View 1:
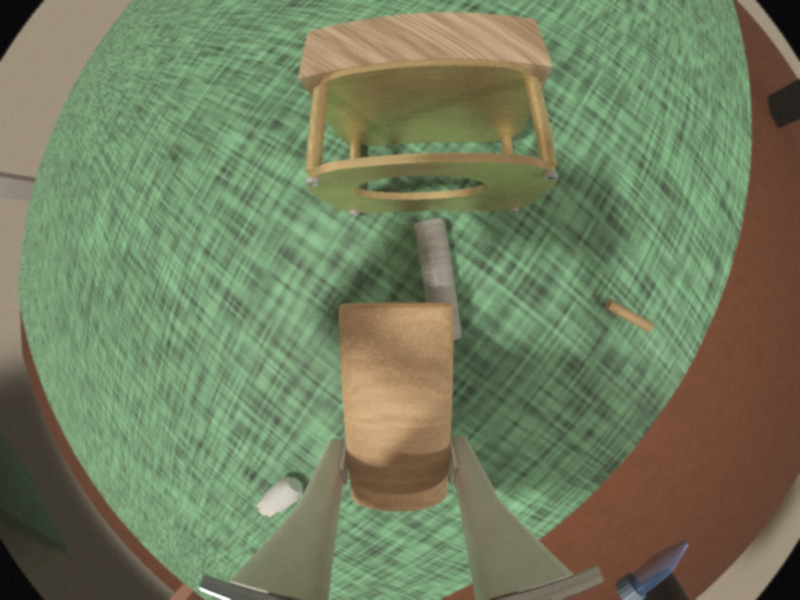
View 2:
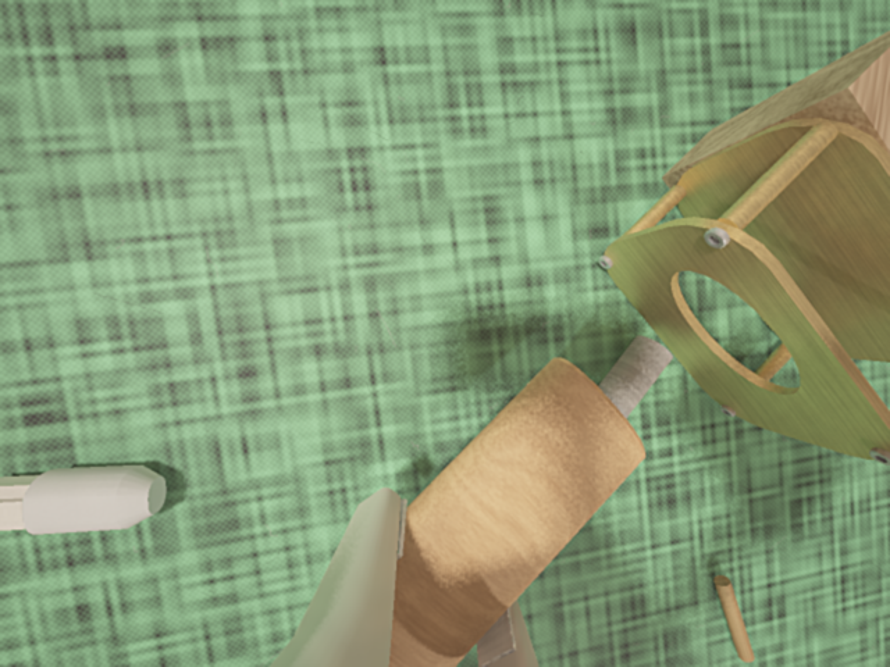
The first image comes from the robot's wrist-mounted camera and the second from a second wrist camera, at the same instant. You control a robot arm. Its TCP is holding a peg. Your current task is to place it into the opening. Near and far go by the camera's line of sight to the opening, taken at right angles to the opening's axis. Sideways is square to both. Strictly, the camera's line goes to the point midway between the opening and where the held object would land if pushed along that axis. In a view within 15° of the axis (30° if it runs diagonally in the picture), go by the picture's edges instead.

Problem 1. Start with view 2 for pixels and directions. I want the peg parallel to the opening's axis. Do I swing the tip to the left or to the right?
Right
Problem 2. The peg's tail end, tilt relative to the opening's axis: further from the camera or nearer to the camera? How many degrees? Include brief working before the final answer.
If it were straight, the peg would be seen about 78° from end-on
It's seen about 76° from end-on
Its tail end leans 78 - 76 = 2° nearer to the camera, so its tip points further from the camera
Final answer: 2° nearer
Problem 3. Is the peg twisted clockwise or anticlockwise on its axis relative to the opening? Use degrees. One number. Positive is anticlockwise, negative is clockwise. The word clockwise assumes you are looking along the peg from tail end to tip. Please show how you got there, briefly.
Across its tip, its midline runs from (563, 359) to (636, 448)
Matched to the opening, that would run from (558, 357) to (642, 452)
So it's rolled about 8° clockwise
Final answer: -8
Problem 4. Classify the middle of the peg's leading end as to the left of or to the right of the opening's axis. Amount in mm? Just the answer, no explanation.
10.1 mm left
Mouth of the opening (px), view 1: (420, 188)
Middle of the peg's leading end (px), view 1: (396, 303)
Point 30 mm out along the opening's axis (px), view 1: (421, 279)
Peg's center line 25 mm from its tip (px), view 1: (397, 374)
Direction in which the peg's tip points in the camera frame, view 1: [-0.01, -1.00, -0.02]
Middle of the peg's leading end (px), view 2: (601, 406)
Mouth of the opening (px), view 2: (732, 334)
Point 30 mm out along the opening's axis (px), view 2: (654, 413)
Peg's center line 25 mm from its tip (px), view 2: (537, 474)
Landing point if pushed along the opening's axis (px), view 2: (699, 309)
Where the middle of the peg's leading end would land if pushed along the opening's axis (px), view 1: (394, 193)
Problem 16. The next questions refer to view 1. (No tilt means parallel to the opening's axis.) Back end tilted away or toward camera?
toward
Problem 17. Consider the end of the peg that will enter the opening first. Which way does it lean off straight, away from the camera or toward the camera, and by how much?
Away from the camera, 3°
